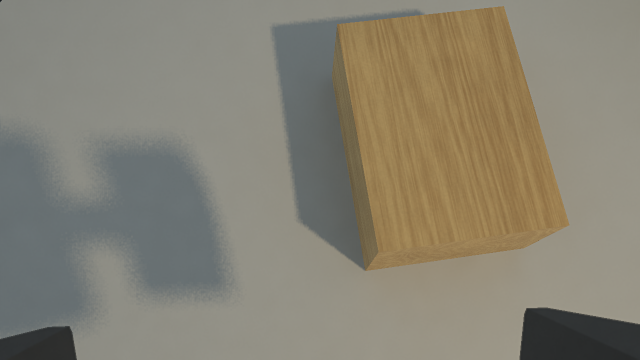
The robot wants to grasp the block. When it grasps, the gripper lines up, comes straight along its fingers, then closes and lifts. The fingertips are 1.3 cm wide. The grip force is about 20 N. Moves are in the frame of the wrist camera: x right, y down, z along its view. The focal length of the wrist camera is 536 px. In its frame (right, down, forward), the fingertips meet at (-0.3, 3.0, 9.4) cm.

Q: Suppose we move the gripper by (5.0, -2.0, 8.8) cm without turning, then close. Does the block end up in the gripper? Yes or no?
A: Yes

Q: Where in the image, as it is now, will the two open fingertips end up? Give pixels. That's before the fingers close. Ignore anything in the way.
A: (344, 212) and (570, 205)

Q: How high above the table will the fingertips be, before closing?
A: 3.1 cm

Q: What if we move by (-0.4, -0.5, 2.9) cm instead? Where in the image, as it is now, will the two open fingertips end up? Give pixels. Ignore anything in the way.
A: (116, 292) and (456, 280)
